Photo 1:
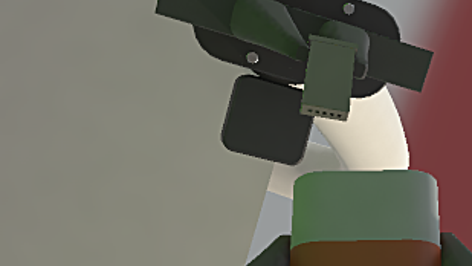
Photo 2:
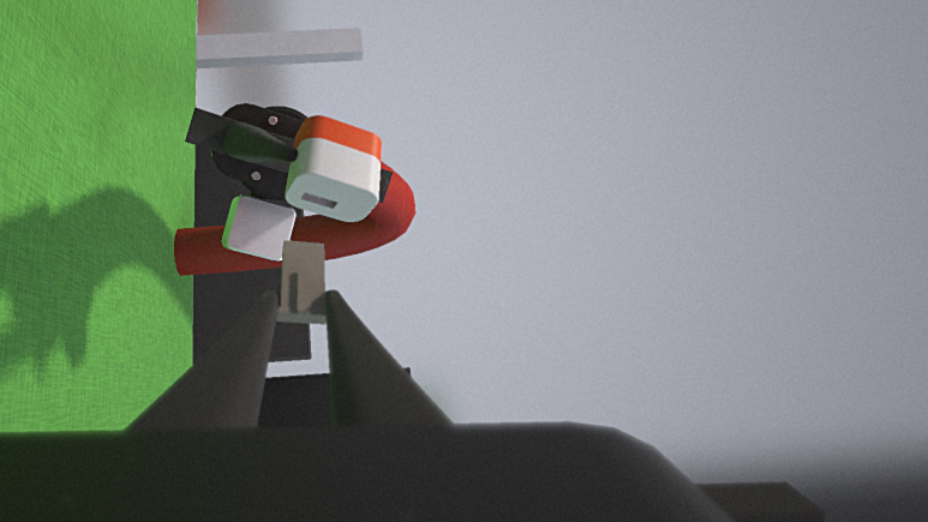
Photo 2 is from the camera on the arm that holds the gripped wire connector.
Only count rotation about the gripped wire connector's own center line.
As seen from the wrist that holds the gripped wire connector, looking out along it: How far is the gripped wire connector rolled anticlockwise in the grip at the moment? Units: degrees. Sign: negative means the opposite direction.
-8.1
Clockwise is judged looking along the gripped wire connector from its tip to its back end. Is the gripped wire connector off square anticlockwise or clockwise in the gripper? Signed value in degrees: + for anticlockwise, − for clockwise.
8.1
